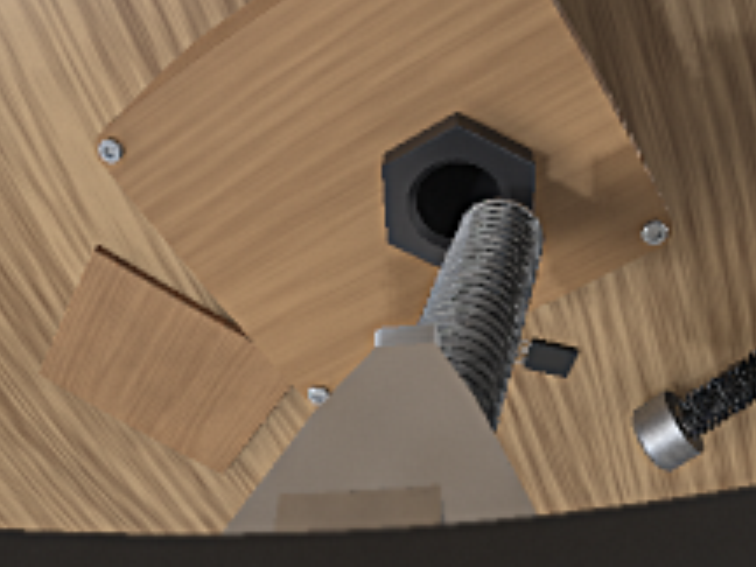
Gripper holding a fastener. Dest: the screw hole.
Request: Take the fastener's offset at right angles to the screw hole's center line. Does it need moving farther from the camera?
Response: No.

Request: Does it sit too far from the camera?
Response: Yes.

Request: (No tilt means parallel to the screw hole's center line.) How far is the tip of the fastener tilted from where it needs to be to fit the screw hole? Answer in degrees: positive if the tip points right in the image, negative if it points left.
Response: +11.9°

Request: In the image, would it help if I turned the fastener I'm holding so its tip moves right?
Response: No

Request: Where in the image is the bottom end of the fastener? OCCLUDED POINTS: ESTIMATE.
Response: x=502, y=234

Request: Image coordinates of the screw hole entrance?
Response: x=459, y=205

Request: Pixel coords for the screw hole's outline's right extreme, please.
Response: x=502, y=204

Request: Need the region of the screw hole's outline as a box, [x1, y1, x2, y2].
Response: [415, 166, 502, 243]

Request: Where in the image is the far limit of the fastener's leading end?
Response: x=503, y=268

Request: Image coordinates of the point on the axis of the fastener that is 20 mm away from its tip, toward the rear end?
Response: x=486, y=281

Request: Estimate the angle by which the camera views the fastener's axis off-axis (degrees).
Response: 31.2

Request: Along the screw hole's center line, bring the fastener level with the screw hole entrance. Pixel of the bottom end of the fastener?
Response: x=501, y=217
